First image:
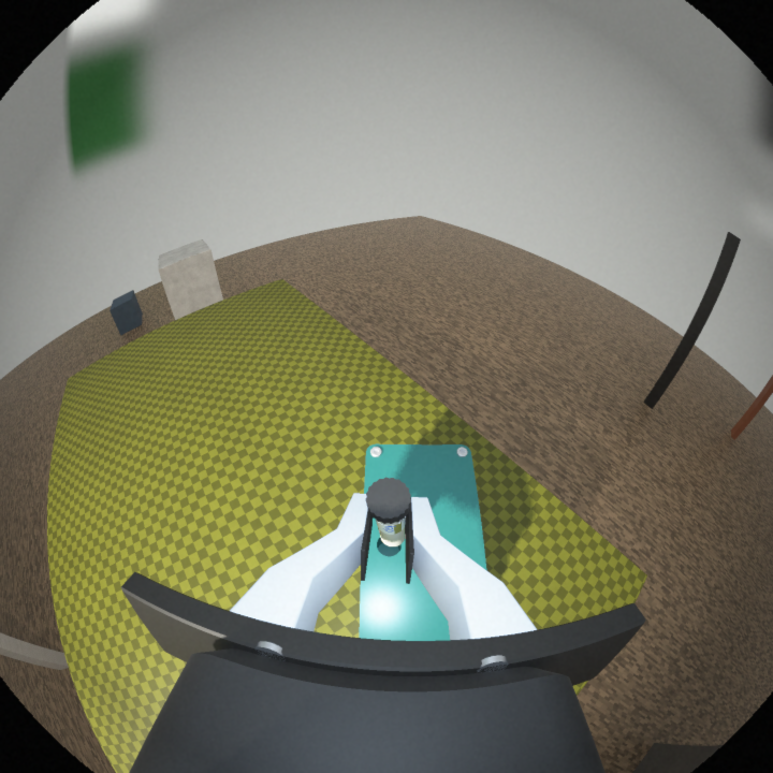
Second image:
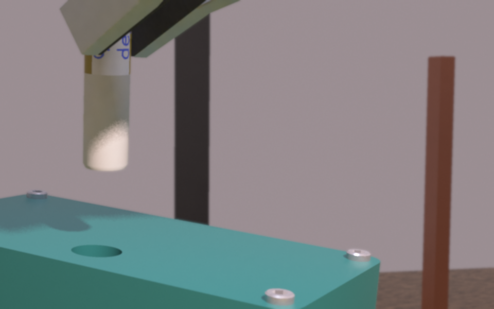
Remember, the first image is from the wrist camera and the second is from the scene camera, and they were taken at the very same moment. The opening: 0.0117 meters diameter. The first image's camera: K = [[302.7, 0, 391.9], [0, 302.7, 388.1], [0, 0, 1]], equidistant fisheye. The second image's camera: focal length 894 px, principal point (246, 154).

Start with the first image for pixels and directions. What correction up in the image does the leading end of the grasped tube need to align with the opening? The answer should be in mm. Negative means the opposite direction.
0.1
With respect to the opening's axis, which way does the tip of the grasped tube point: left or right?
right
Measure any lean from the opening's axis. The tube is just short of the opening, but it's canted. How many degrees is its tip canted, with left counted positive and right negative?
-4°
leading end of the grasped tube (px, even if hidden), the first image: (393, 535)
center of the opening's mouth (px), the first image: (389, 544)
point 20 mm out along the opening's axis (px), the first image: (390, 534)
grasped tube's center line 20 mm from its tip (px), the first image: (391, 521)
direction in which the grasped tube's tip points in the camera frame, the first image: [0.03, 0.67, 0.74]
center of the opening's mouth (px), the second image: (96, 250)
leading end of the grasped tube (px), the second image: (105, 166)
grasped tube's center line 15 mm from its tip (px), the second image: (106, 102)
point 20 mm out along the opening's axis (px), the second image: (102, 165)
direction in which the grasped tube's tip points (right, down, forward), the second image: [-0.05, 0.98, 0.18]
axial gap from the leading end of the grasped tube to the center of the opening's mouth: 19.6 mm
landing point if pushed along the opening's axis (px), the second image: (99, 250)
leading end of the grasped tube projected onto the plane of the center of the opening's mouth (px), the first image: (391, 544)
